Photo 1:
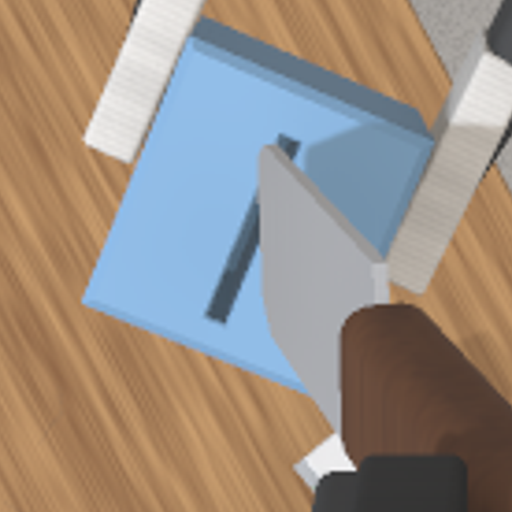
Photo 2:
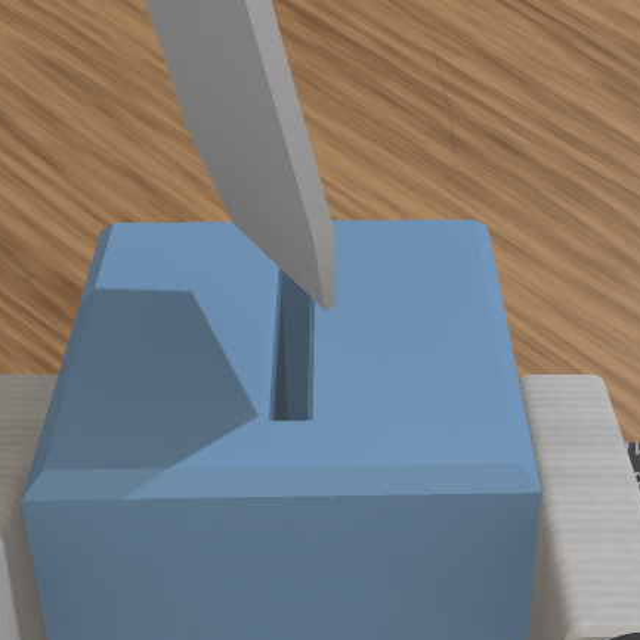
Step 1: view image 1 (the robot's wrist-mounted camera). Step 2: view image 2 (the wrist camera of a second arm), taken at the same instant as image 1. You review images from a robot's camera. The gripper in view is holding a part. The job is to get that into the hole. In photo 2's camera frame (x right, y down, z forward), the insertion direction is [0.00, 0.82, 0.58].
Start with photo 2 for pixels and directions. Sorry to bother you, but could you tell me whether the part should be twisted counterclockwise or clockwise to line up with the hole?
Clockwise
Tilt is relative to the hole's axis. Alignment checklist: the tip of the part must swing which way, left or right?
left
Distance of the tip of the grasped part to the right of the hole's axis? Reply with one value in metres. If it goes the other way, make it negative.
-0.0008
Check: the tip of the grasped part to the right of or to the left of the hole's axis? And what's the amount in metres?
Left, 0.0008 m
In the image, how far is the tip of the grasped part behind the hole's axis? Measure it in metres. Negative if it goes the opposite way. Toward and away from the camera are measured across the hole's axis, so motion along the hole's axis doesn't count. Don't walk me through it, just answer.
-0.0020
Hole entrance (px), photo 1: (253, 230)
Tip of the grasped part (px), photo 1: (262, 227)
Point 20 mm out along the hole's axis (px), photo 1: (250, 253)
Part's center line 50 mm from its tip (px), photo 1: (340, 326)
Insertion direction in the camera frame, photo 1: [-0.12, -0.26, 0.96]
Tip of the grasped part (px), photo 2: (279, 261)
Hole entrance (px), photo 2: (292, 320)
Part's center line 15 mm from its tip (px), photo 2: (228, 94)
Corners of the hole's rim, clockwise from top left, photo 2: (279, 240), (311, 240), (306, 417), (268, 417)
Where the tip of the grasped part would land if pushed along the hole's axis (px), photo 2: (283, 332)
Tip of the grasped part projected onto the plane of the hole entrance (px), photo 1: (263, 220)
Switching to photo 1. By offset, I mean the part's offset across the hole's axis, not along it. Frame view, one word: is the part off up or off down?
up
